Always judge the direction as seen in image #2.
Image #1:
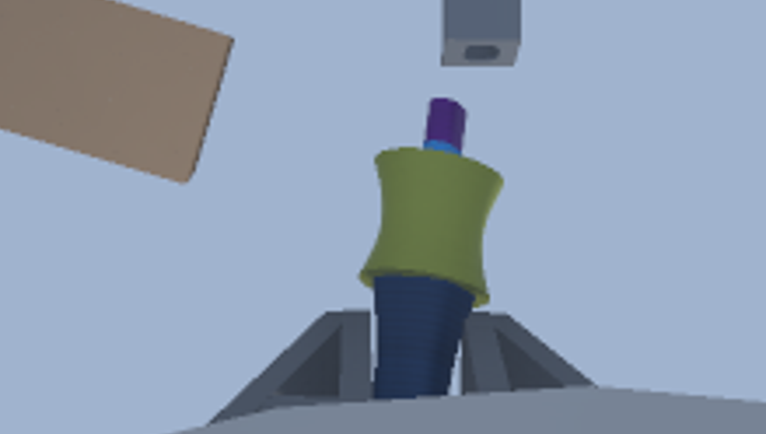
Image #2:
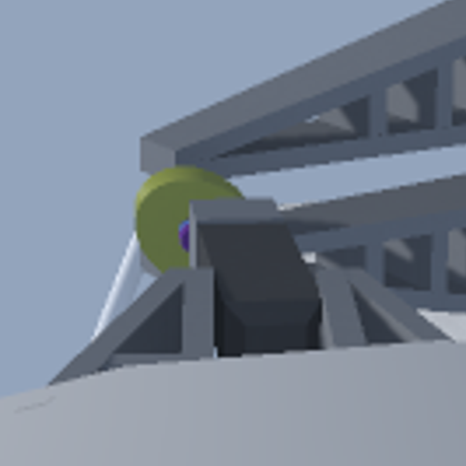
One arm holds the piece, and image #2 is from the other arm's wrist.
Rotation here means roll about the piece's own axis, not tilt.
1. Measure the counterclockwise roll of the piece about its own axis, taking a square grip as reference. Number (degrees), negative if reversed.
-27

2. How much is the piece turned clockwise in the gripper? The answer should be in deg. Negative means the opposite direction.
27
